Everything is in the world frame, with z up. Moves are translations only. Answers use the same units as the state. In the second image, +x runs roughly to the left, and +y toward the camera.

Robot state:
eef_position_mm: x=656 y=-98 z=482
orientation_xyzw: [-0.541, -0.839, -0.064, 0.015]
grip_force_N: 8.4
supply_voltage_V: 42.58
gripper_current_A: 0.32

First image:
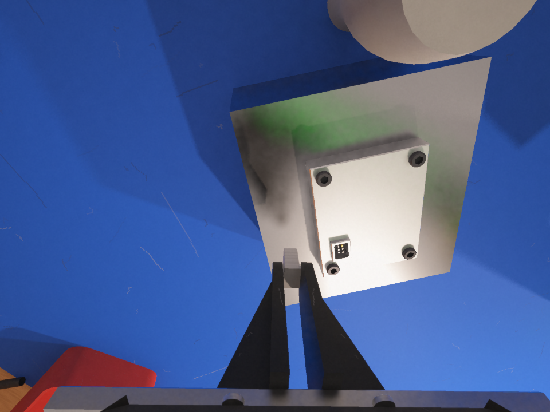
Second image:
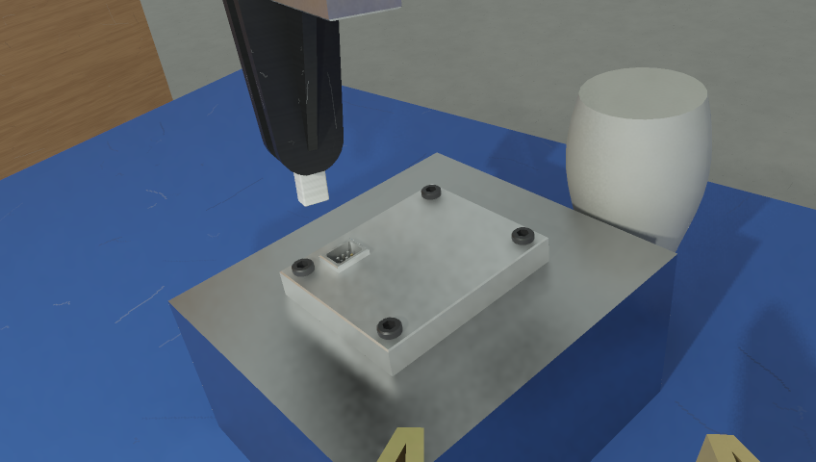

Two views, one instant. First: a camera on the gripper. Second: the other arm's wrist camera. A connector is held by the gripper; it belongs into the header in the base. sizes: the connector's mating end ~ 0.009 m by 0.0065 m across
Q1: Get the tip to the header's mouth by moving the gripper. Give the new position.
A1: x=647 y=-72 z=477
